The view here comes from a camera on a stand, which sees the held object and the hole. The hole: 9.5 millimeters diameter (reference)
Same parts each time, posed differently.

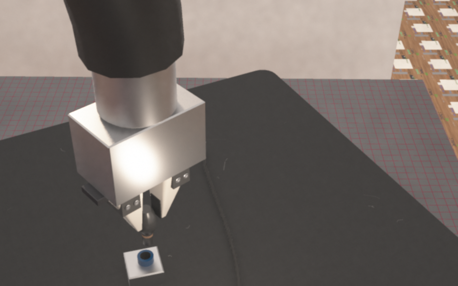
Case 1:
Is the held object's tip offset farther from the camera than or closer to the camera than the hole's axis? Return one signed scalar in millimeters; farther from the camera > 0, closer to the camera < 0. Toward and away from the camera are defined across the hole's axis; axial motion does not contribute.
6.9
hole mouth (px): (145, 255)
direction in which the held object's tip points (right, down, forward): [-0.01, 0.85, 0.53]

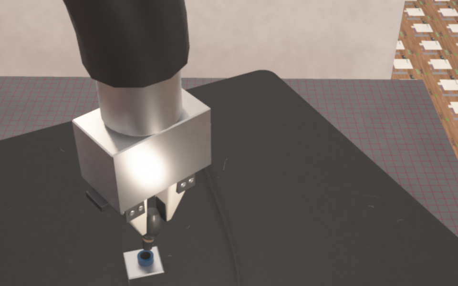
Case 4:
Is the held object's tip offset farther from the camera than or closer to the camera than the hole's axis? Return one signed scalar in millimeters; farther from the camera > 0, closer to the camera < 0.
0.8
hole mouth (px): (145, 255)
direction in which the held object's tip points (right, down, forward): [-0.19, 0.89, 0.41]

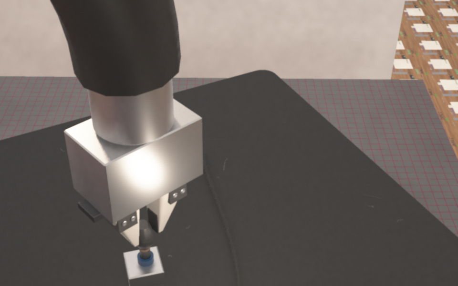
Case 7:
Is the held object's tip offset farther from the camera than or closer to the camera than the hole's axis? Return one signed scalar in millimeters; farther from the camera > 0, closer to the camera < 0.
0.0
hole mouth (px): (145, 255)
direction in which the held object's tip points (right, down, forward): [-0.01, 0.80, 0.60]

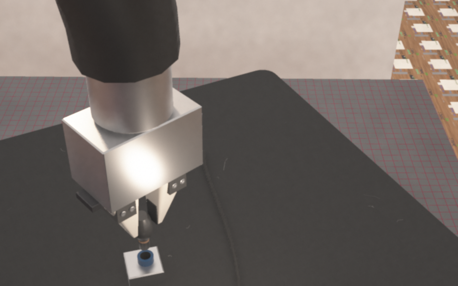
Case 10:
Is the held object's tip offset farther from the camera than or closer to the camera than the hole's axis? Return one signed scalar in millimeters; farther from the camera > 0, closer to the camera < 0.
0.0
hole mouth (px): (145, 255)
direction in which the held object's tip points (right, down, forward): [-0.01, 0.80, 0.60]

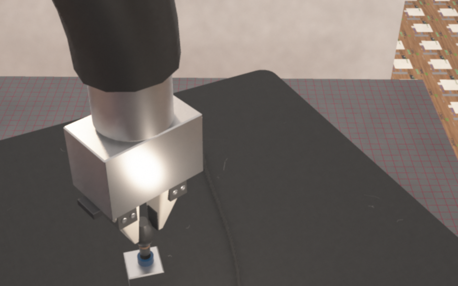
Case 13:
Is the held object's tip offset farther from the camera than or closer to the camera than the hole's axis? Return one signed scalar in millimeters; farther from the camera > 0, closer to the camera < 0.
0.0
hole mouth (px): (145, 255)
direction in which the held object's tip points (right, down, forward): [-0.01, 0.80, 0.60]

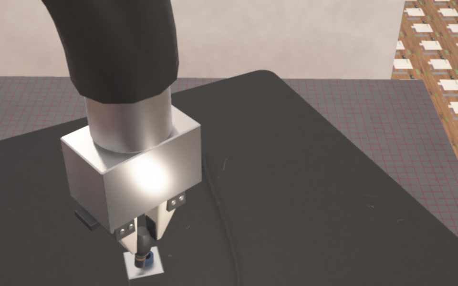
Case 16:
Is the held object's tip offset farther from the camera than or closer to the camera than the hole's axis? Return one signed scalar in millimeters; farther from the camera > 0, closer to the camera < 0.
-10.4
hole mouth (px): (145, 255)
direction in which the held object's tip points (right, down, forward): [-0.12, 0.85, 0.51]

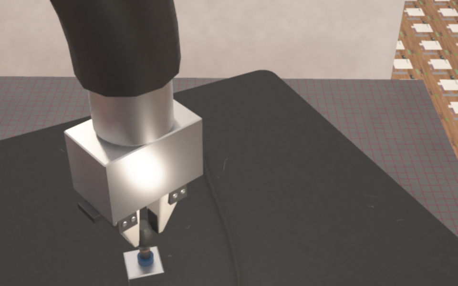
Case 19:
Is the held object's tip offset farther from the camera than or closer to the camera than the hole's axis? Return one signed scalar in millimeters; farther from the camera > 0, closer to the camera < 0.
0.0
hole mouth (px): (145, 255)
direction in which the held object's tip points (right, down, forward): [-0.01, 0.80, 0.60]

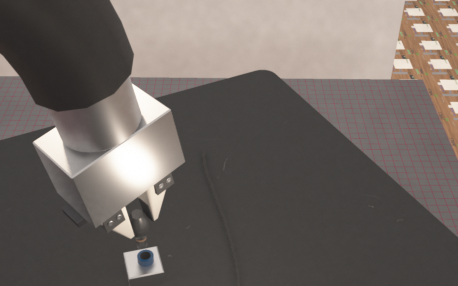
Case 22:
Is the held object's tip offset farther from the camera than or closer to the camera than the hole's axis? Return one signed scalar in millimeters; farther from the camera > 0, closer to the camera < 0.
3.1
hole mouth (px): (145, 255)
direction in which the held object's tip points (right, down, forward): [0.03, 0.80, 0.59]
